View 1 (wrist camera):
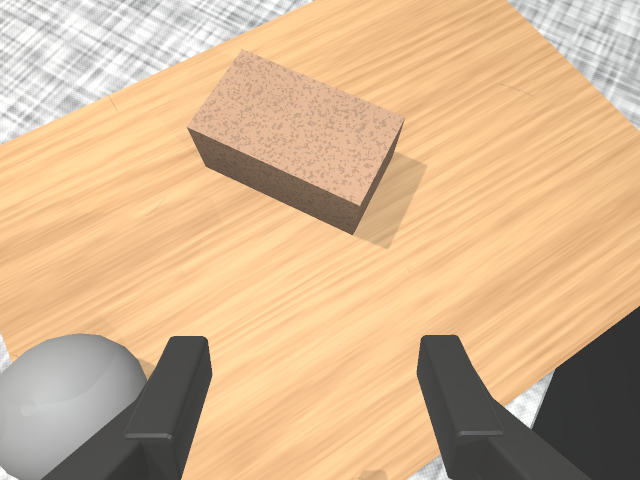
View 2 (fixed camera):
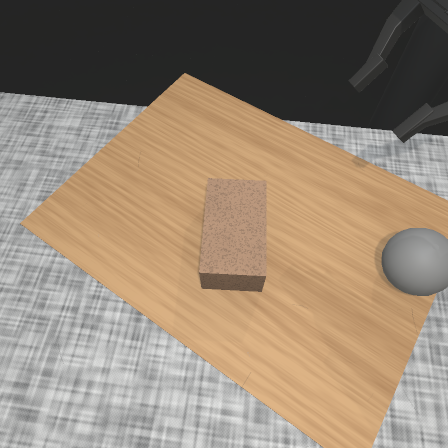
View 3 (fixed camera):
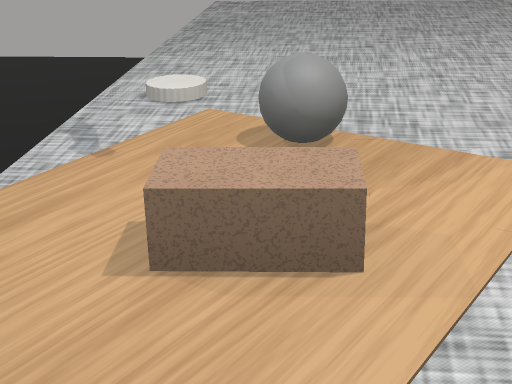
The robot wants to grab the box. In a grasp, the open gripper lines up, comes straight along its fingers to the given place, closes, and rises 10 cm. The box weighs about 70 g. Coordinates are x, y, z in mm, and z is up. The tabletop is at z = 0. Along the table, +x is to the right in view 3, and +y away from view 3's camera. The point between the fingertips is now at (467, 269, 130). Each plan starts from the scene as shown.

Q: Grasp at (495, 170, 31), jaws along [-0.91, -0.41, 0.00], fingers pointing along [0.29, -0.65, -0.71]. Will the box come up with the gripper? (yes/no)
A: no

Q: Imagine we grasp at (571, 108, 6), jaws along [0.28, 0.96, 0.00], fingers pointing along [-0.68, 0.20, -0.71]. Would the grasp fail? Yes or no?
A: Yes
